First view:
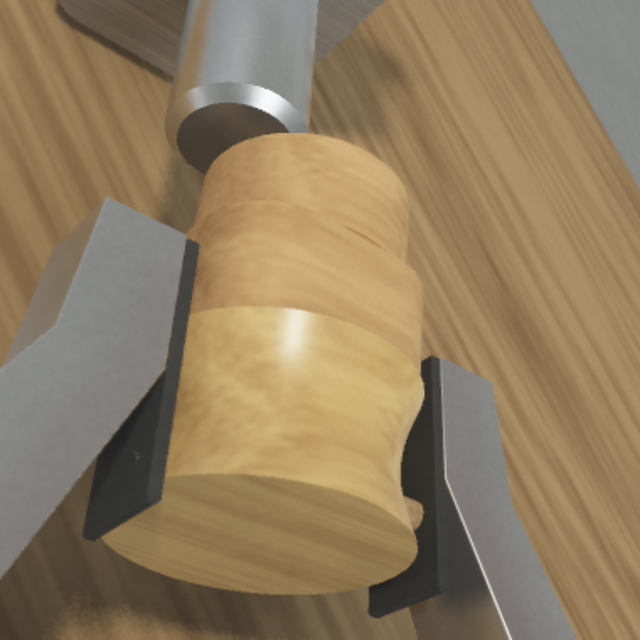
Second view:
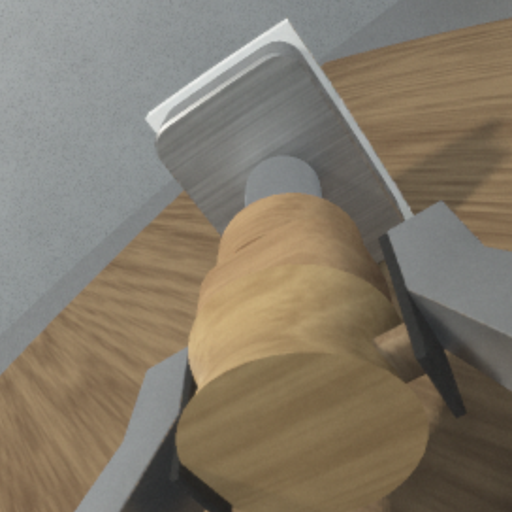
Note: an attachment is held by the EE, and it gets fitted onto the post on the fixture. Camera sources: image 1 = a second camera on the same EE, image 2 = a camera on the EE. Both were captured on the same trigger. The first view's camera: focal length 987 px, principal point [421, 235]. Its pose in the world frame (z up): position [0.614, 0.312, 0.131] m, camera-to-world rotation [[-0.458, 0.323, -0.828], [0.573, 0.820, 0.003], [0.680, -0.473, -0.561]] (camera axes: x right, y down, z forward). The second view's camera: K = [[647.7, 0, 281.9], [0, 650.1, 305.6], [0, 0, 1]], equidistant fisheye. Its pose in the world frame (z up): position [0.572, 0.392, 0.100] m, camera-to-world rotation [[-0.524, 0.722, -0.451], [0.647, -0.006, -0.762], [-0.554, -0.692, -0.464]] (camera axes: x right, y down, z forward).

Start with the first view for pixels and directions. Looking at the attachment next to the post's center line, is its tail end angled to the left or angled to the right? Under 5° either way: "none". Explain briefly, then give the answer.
Leading end at [306, 202]
30 mm back along its center line: [278, 401]
If it were straight, that would be at [293, 399]
The difference has a component of 15.1 px to the left
At about 8.69 px/mm, that's 15.1 / 8.69 = 1.7 mm
Its tail end leans asin(1.7 / 30) = 3° that way, so its leading end points to the right
=> none
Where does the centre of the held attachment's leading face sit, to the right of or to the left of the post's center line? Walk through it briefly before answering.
Leading end at [306, 202], post at [235, 145]
Gap along the axis ≈ 13.3 mm
Pushed straight on, it lands at [311, 132]
Its miss has a component of 74.2 px to the right
Scale that way ≈ 7.03 px/mm
Offset = 74.2 / 7.03 = 10.6 mm
=> right
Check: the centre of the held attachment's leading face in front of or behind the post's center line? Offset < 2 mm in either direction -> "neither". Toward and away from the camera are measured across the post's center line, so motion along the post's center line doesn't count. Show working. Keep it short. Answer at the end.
The first view: leading end at [306, 202], post at [235, 145]
The second view: leading end at [291, 257], post at [287, 274]
Let g be the gap along the axis, d the offset away from the first view's camera, and s the offset to the right in the first view
s ≈ 10.6 mm
In the first view it looks 6.3 mm out along the axis: 0.72 g + 0.69 d - 0.03 s = 6.3
In the second view it looks 0.9 mm across the axis (right is positive): 0.89 d + 0.45 s = 0.9
Solving: g = 13.4 mm, d = -4.3 mm
=> in front
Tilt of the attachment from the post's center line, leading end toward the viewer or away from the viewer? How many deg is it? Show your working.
Leading end at [306, 202]
30 mm back along its center line: [278, 401]
If it were straight, that would be at [293, 399]
The difference has a component of 3.6 px away from the viewer
At about 4.32 px/mm, that's 3.6 / 4.32 = 0.8 mm
Its tail end leans asin(0.8 / 30) = 2° that way, so its leading end points toward the viewer
=> toward, 2°
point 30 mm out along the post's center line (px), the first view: [212, 316]
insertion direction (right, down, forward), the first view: [-0.02, -0.78, 0.63]
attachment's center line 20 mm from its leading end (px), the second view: [295, 323]
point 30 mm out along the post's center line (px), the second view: [292, 360]
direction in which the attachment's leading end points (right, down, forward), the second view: [-0.02, -0.60, 0.80]
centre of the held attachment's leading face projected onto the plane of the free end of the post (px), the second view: [289, 226]
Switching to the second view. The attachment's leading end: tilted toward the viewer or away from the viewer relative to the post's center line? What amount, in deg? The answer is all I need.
toward, 4°
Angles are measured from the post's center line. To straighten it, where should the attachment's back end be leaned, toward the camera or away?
It should be leaned toward the camera.
